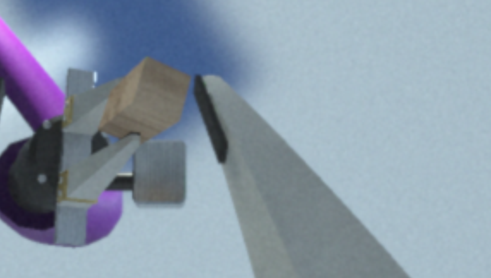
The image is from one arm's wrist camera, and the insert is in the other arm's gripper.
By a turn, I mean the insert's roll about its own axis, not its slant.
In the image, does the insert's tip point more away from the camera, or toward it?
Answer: Toward
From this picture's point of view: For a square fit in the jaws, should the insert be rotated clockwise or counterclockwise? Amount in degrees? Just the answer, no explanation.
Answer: Counterclockwise, 15 deg
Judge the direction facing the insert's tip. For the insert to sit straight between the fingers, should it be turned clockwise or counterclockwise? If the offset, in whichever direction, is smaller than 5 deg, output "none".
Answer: Counterclockwise
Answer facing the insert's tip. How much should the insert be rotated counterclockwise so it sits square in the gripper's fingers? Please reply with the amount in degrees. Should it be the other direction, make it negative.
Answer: 15
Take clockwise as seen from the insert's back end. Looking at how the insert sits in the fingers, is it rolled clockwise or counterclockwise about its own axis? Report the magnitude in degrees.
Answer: Counterclockwise, 15 deg
